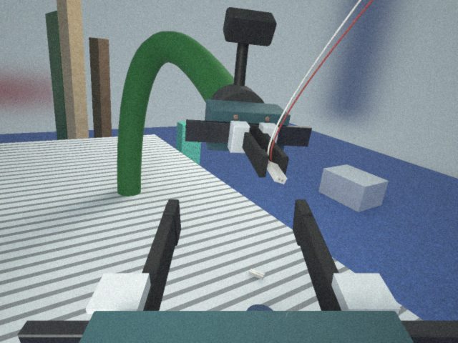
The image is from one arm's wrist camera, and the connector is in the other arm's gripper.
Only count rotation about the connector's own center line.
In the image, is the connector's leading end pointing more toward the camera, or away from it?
toward
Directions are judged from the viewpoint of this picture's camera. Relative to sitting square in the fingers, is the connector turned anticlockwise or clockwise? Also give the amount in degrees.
18.2° clockwise
